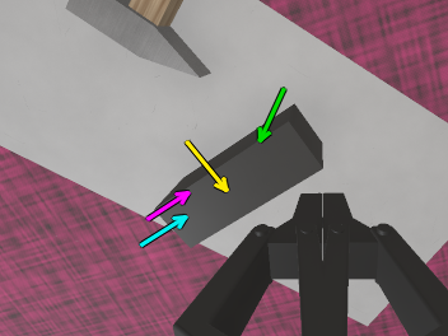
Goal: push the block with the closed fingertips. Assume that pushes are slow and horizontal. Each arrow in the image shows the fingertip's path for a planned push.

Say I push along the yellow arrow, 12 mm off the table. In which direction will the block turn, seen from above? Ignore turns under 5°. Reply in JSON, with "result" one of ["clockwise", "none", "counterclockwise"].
{"result": "counterclockwise"}

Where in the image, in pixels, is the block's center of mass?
(244, 173)

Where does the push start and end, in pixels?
From (187, 142) to (226, 189)
